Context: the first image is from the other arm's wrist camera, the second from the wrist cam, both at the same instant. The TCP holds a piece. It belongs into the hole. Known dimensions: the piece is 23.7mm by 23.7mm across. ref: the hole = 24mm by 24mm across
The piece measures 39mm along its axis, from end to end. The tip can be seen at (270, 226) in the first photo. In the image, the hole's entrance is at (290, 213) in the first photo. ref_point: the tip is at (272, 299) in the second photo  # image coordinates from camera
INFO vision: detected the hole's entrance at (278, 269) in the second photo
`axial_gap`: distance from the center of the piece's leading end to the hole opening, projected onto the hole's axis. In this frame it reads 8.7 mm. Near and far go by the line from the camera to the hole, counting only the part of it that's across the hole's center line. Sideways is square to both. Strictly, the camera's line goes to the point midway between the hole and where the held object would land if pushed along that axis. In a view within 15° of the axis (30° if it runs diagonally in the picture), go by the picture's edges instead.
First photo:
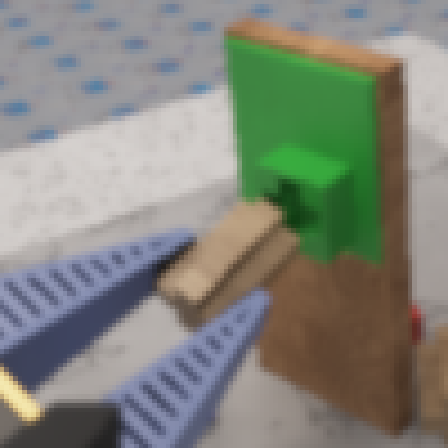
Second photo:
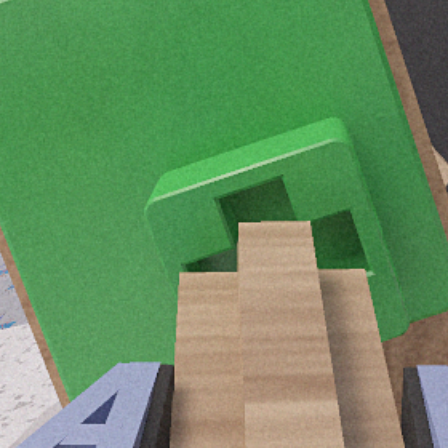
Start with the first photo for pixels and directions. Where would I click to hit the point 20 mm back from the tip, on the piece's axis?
(229, 269)
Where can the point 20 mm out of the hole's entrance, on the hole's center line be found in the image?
(248, 241)
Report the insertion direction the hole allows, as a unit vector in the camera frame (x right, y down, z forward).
[0.61, -0.35, 0.71]
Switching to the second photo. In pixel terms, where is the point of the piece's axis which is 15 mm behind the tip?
(278, 378)
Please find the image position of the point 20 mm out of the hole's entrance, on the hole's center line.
(275, 325)
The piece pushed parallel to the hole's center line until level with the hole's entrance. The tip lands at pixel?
(273, 276)
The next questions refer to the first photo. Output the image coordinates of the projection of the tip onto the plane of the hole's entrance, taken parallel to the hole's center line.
(288, 214)
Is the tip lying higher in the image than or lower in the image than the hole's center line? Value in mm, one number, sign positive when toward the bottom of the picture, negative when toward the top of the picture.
0.0
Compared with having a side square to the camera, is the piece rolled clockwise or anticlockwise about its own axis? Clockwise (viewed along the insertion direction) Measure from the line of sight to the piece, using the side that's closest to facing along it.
anticlockwise
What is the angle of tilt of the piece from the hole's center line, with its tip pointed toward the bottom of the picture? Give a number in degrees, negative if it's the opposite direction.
-11
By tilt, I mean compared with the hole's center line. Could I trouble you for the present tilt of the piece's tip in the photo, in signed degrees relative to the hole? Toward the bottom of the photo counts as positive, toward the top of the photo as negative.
-11°
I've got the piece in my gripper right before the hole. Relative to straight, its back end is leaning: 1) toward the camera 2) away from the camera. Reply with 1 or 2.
2
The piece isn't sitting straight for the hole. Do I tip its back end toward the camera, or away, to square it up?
Toward
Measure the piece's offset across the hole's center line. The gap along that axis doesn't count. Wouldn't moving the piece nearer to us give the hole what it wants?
Yes
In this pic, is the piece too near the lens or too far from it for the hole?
Too far
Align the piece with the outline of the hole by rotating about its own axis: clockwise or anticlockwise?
anticlockwise
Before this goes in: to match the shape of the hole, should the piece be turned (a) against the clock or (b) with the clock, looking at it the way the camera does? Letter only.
a
